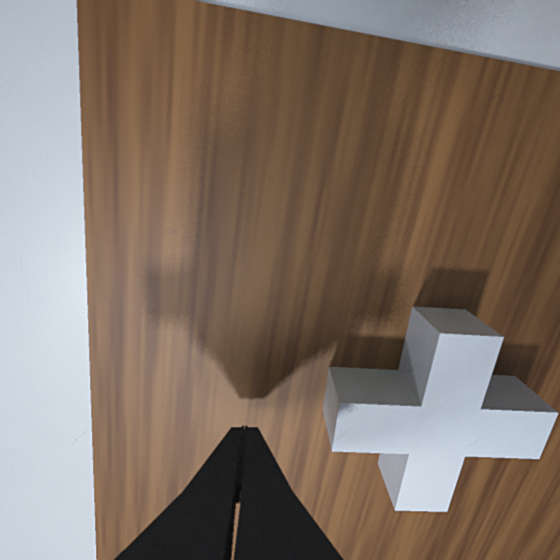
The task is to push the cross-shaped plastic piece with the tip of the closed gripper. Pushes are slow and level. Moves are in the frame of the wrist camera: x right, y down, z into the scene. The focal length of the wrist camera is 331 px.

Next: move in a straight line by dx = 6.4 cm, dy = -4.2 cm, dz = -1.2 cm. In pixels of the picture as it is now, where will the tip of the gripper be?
[404, 342]

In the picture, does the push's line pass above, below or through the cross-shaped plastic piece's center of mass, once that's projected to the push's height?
Above it

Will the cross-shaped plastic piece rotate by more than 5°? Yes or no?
Yes

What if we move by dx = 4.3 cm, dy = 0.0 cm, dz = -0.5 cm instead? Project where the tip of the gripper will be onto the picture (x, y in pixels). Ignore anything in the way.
[347, 439]

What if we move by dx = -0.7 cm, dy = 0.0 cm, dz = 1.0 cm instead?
[231, 423]
